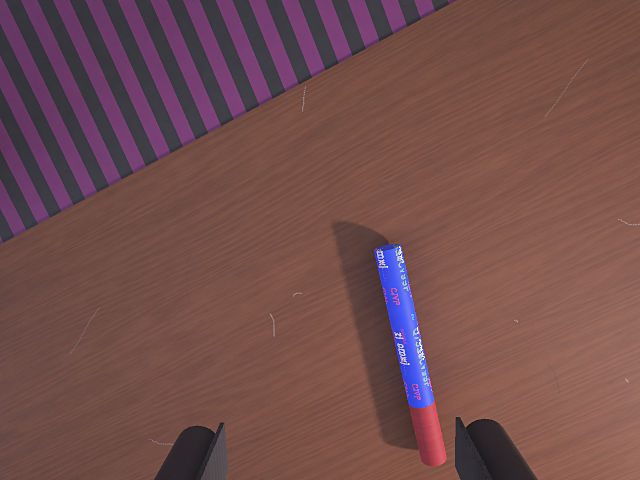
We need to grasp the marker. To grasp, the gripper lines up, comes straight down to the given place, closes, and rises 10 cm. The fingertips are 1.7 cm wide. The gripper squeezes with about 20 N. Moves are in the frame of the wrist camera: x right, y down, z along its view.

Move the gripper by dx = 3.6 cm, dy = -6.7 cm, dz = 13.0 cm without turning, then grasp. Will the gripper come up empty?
Yes.

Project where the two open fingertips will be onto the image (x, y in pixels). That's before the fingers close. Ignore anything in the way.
(331, 234) and (449, 229)

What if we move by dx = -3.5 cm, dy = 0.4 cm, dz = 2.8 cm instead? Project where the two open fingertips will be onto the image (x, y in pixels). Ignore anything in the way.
(148, 421) and (337, 417)

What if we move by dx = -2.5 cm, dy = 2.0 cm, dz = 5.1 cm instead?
(191, 439) and (357, 435)

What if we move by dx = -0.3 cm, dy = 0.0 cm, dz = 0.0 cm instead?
(217, 446) and (445, 441)

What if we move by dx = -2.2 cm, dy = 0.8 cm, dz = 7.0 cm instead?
(210, 394) and (361, 390)

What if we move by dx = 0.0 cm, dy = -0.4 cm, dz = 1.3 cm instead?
(234, 416) and (442, 411)
